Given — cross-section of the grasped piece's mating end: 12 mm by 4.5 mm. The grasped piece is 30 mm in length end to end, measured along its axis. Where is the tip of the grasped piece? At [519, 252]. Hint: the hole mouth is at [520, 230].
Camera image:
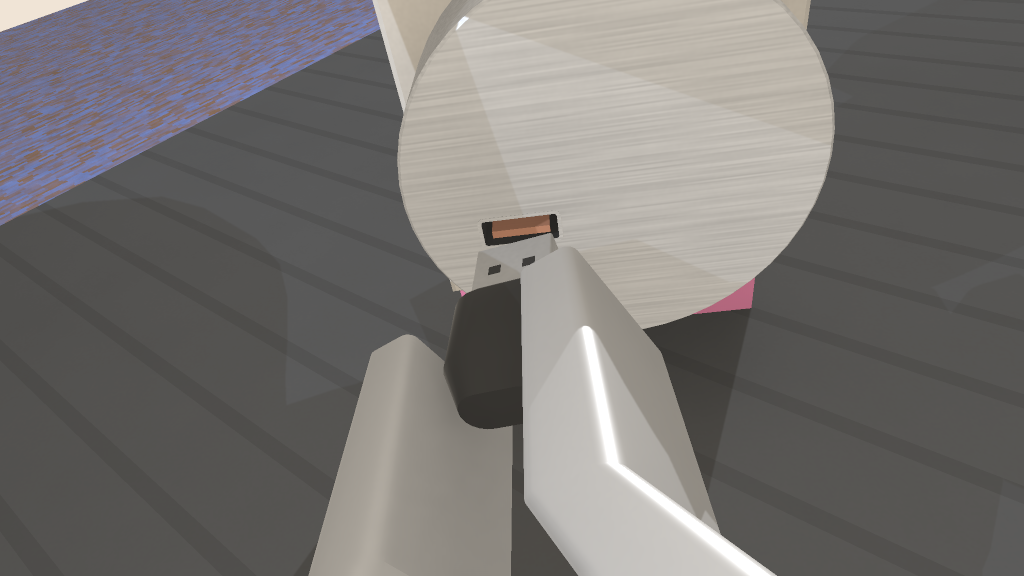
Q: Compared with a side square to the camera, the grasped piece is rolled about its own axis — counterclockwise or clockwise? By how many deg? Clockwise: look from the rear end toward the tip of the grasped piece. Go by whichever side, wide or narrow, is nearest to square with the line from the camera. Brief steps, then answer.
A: Across its tip, its midline runs from [483, 261] to [556, 243]
Square to the camera, that would run from [480, 248] to [558, 256]
So it's rolled about 25° counterclockwise
Answer: 25 degrees counterclockwise
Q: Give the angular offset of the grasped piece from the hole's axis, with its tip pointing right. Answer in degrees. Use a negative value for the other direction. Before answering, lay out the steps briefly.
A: Tip at [519, 252]
20 mm back along its center line: [510, 348]
If it were straight, that would be at [519, 346]
The difference has a component of 9.7 px left
At about 7.7 px/mm, that's 9.7 / 7.7 = 1.3 mm
Its rear end leans asin(1.3 / 20) = 4° that way, so its tip points right
Answer: 4
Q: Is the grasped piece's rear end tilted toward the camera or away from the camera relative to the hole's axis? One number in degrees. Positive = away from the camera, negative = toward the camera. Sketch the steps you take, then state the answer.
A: Tip at [519, 252]
20 mm back along its center line: [510, 348]
If it were straight, that would be at [519, 346]
The difference has a component of 1.9 px away from the camera
At about 5.38 px/mm, that's 1.9 / 5.38 = 0.4 mm
Its rear end leans asin(0.4 / 20) = 1° that way, so its tip points toward the camera
Answer: 1
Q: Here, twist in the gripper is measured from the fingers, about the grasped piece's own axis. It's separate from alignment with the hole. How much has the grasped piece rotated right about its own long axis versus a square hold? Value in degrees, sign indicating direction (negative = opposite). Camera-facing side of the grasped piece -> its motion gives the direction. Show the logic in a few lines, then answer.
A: Across its tip, its midline runs from [483, 261] to [556, 243]
Square in the fingers, that would run from [488, 268] to [551, 235]
So it's rolled about 15° right
Answer: 15
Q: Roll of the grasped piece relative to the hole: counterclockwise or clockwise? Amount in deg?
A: 12 degrees counterclockwise
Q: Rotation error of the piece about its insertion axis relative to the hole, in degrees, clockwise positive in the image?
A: -12
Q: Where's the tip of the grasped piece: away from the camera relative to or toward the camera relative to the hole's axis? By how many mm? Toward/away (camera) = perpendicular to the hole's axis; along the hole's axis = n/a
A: 1.5 mm toward
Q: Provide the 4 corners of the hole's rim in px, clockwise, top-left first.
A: [480, 222], [556, 213], [559, 237], [485, 246]
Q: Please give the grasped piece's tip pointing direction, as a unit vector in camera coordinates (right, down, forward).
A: [0.06, -0.66, 0.75]
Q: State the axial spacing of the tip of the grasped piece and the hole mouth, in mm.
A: 8.0
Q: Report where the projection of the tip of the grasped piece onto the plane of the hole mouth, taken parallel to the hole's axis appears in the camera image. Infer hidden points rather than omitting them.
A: [519, 222]
